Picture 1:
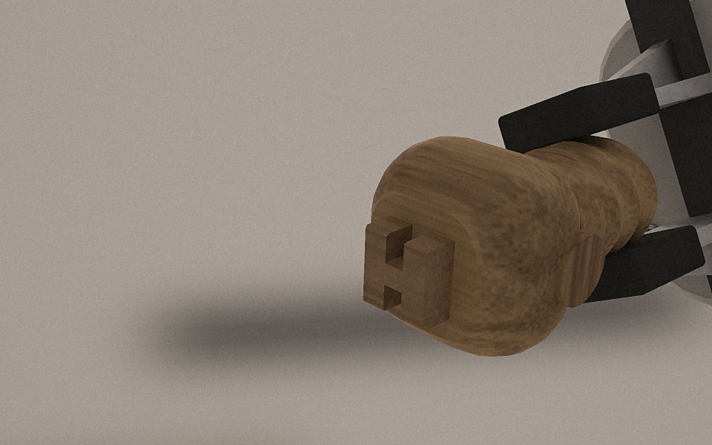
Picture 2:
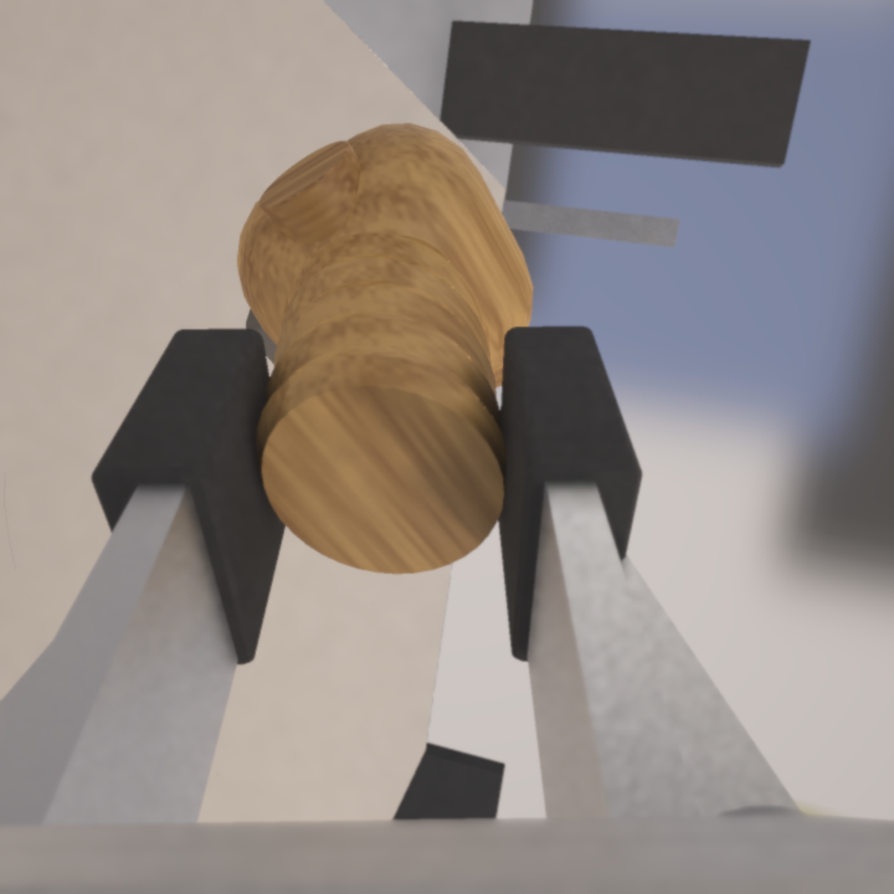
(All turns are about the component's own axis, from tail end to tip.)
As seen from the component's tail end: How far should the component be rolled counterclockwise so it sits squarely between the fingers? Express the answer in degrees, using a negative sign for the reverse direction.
-29
